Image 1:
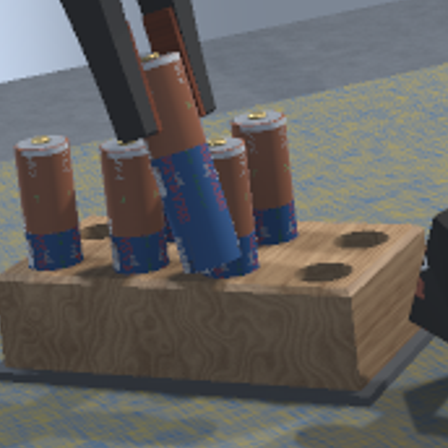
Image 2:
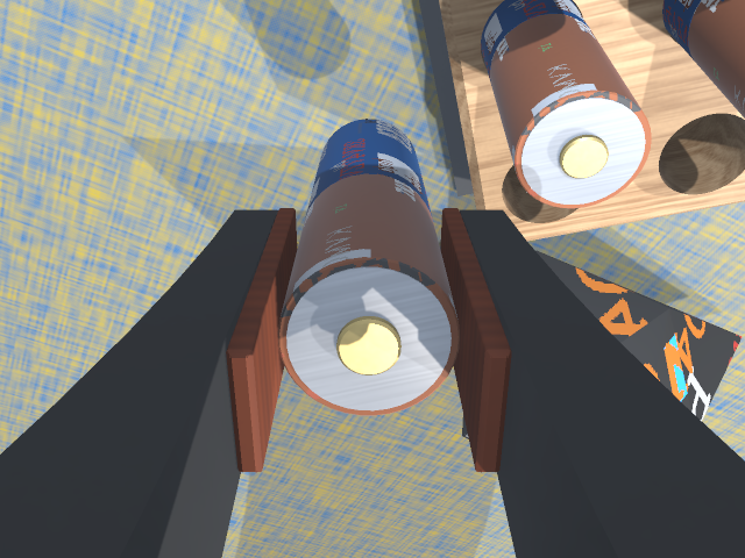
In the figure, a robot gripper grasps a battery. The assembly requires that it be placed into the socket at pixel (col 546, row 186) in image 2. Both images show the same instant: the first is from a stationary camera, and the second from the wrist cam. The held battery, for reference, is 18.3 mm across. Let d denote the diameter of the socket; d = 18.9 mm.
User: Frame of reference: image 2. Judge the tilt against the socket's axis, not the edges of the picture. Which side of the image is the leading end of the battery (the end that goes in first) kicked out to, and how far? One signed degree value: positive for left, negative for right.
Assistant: 4°
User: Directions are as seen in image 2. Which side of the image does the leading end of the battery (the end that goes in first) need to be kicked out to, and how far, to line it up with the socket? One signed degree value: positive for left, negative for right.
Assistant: -4°
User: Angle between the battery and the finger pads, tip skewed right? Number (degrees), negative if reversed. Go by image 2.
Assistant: 0
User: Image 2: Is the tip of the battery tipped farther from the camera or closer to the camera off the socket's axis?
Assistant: Farther
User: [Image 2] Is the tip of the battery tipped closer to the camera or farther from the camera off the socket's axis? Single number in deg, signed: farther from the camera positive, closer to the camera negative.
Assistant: 15
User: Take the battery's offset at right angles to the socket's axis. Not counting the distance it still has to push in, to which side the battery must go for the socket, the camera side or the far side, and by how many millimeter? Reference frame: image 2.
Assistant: To the far side, 20.3 mm.
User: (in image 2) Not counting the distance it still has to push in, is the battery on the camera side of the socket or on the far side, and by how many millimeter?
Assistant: On the camera side, 20.3 mm.
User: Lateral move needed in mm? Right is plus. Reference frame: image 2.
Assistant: 33.8 mm
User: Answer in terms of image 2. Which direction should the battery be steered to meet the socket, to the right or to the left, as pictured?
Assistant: It should be steered to the right.
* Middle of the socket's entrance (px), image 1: (323, 272)
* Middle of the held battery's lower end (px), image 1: (213, 264)
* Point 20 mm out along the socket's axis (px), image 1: (316, 210)
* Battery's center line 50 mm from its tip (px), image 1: (164, 107)
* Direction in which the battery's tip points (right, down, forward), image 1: [0.30, 0.95, -0.05]
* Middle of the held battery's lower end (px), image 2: (368, 167)
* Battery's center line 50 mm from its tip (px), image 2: (368, 279)
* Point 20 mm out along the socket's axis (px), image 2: (565, 243)
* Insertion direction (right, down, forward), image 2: [0.02, -0.64, 0.76]
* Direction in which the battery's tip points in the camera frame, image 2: [0.00, -0.42, 0.91]
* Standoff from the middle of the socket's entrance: 13.0 mm
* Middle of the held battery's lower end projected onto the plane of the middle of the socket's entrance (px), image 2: (370, 134)
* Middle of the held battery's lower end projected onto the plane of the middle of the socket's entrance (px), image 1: (218, 306)
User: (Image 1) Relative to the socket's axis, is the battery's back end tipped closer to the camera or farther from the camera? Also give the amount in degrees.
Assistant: Farther, 11°
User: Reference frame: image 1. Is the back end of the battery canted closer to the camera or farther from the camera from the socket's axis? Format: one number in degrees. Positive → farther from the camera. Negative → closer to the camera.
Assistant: 11
